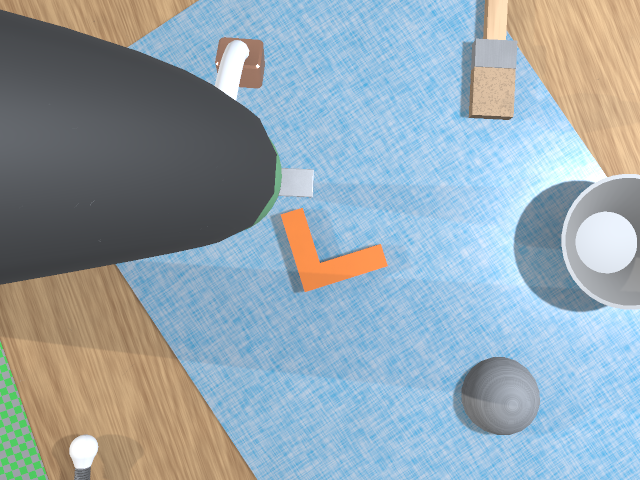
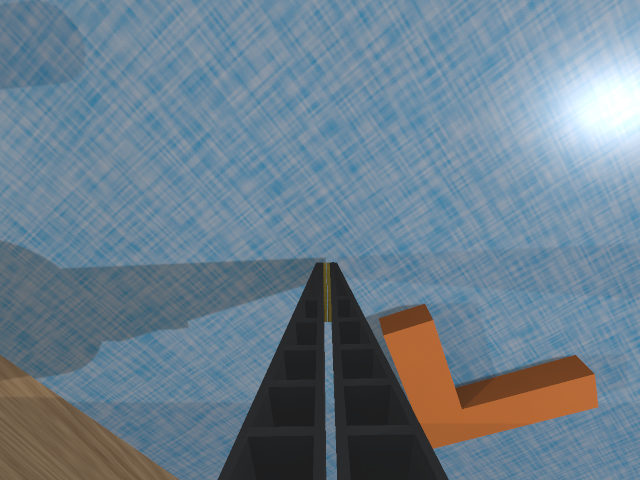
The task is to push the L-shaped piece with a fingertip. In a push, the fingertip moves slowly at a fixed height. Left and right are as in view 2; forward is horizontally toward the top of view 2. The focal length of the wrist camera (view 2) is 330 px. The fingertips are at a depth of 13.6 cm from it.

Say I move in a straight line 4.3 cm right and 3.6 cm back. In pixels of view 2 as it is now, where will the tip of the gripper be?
[422, 344]

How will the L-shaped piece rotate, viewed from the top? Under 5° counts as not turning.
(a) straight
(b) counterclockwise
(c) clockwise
a
